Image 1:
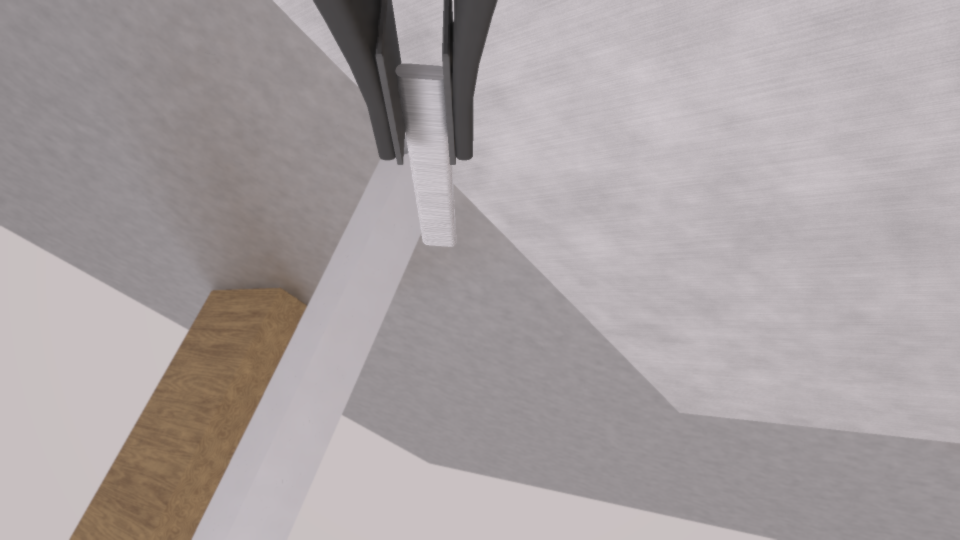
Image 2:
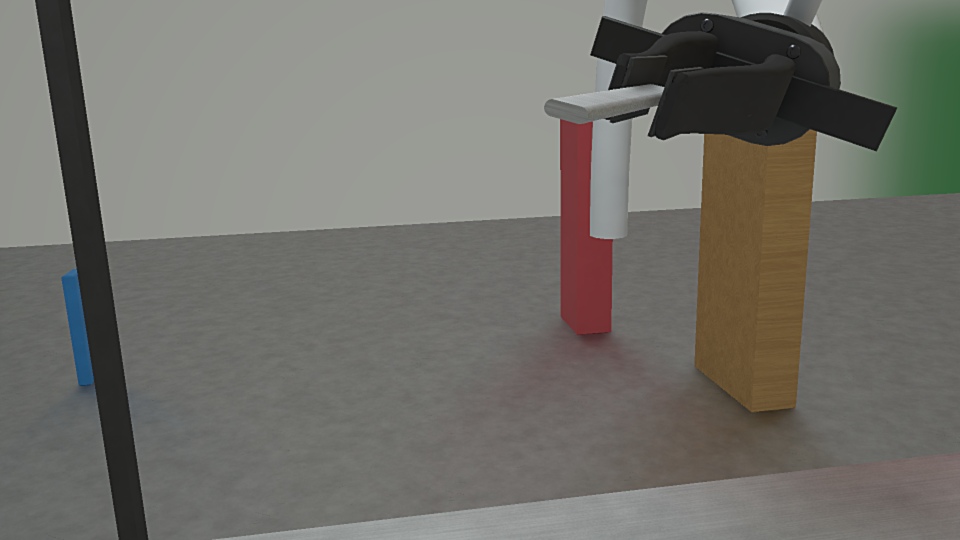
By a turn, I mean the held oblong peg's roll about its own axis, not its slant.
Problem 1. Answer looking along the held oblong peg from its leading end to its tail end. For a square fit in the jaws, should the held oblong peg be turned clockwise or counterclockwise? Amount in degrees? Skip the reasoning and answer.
Clockwise, 4.9°
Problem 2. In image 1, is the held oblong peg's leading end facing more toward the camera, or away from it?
Away
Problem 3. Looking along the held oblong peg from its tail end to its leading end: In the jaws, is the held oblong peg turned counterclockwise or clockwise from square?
Clockwise
